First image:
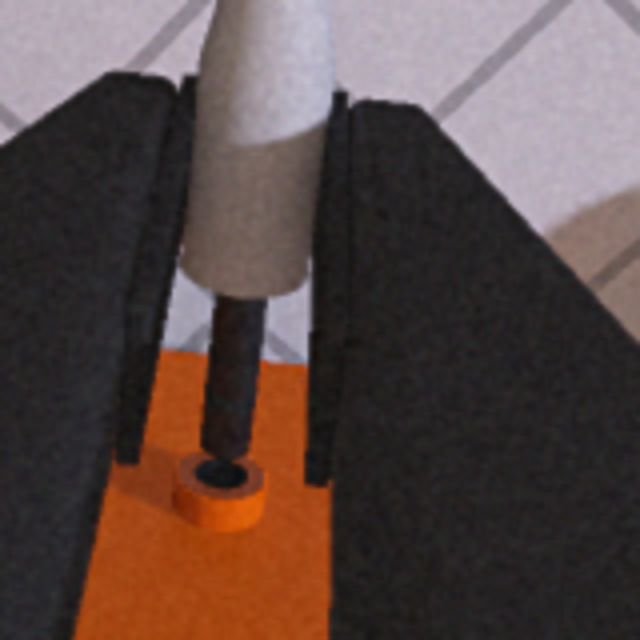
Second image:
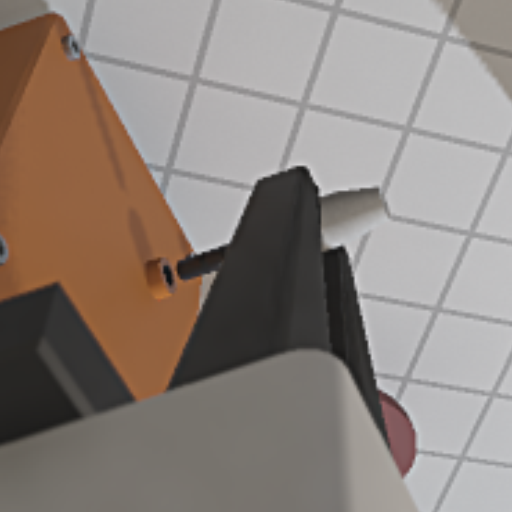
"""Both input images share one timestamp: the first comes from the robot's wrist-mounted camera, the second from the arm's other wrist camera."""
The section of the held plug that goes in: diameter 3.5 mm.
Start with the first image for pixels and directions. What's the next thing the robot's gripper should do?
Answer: It's lined up and straight, so guide it straight in.
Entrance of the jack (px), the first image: (221, 474)
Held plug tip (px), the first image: (223, 451)
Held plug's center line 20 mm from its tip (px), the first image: (254, 183)
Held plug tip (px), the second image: (179, 271)
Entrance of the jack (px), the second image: (168, 275)
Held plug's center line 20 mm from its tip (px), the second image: (296, 232)
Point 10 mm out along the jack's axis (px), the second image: (226, 255)
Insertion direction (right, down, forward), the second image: [-0.94, 0.32, 0.05]
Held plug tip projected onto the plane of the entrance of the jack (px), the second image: (168, 275)
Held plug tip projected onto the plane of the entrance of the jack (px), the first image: (221, 474)
